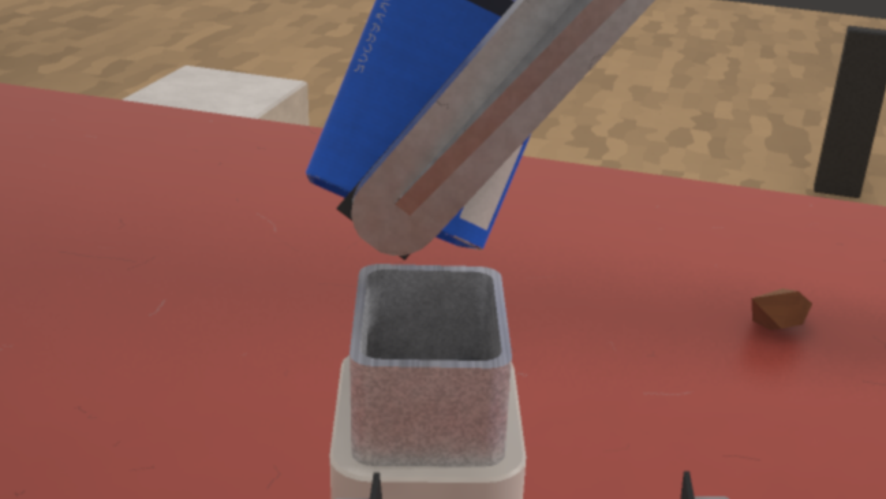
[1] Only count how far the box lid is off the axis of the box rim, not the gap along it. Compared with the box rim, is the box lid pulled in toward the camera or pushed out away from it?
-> Pushed out

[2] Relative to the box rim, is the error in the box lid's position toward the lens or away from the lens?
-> Away from the lens

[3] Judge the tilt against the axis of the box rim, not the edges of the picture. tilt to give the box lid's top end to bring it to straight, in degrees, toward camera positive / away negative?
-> +25°

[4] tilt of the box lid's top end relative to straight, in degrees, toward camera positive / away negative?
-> -25°

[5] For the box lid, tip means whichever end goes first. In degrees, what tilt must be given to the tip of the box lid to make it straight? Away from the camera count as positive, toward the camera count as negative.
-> +25°

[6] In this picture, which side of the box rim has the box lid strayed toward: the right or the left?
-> It has strayed toward the left.

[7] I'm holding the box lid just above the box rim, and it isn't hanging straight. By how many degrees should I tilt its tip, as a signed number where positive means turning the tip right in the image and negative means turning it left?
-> 22°

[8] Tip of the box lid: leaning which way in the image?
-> Left

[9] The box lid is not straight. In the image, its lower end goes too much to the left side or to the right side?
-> left
